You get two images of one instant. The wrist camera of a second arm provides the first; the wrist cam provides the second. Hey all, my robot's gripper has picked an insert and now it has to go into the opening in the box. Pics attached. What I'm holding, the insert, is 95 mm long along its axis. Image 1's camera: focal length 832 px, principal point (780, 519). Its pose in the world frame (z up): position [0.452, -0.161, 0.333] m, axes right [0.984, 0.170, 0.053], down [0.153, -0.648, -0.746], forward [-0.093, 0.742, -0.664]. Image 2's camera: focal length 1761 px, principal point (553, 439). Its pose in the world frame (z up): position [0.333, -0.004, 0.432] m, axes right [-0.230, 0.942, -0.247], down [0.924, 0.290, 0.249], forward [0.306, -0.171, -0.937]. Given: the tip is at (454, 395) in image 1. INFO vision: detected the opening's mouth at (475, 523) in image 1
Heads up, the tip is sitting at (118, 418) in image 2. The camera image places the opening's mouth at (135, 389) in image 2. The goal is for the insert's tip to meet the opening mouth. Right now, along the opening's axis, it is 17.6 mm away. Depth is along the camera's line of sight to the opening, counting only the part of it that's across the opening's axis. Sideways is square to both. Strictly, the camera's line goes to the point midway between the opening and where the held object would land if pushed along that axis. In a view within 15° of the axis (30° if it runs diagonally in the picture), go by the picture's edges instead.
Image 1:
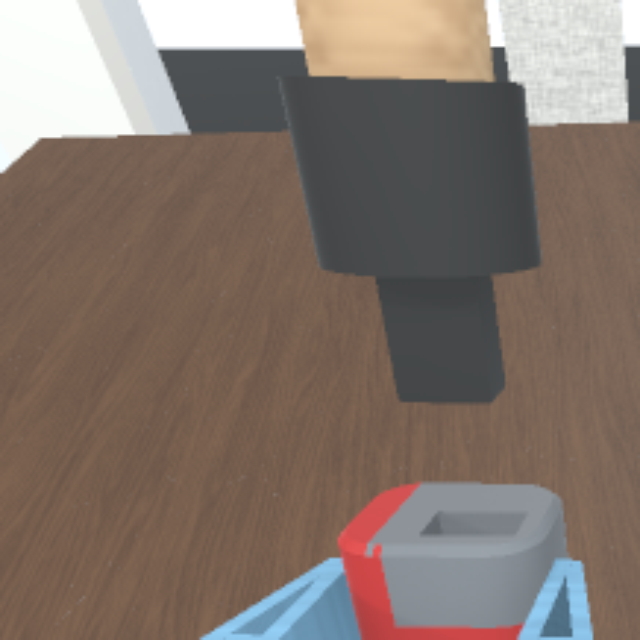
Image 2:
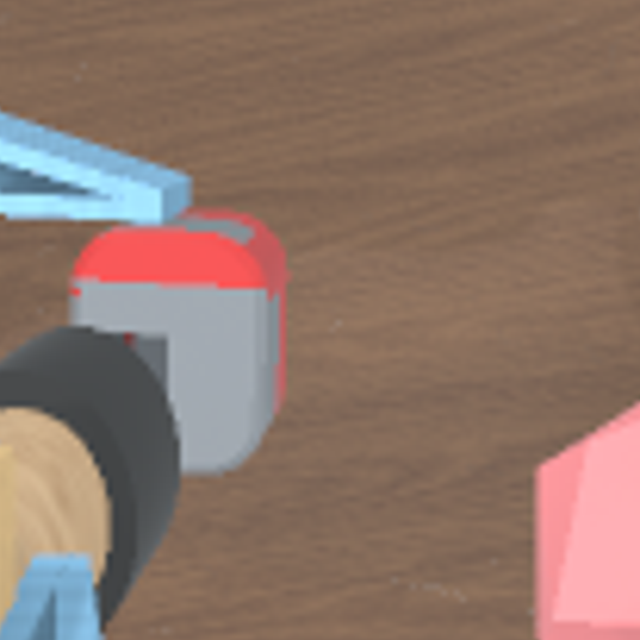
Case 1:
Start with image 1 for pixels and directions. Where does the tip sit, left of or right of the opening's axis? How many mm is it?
left, 0.1 mm

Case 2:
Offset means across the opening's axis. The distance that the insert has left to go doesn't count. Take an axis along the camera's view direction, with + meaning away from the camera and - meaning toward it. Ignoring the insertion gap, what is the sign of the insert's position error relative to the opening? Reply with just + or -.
+

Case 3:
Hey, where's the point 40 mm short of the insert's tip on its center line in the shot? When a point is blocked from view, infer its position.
(398, 41)

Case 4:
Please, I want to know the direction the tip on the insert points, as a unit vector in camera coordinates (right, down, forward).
[-0.02, 0.90, 0.45]

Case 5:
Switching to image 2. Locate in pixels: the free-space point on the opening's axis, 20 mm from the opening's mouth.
(93, 432)

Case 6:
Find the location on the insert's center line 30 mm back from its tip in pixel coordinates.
(42, 500)

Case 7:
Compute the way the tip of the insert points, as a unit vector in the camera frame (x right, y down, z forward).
[-0.02, -0.25, 0.97]

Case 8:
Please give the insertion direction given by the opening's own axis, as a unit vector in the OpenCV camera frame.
[-0.02, -0.25, 0.97]

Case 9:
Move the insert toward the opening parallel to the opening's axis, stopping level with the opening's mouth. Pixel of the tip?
(153, 381)

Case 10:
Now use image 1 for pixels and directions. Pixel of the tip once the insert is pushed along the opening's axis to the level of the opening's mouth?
(473, 516)

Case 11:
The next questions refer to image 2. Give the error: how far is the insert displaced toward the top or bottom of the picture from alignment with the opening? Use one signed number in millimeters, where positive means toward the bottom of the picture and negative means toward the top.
-0.8 mm

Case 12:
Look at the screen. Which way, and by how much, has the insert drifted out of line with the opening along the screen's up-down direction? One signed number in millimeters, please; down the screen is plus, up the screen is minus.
-0.8 mm
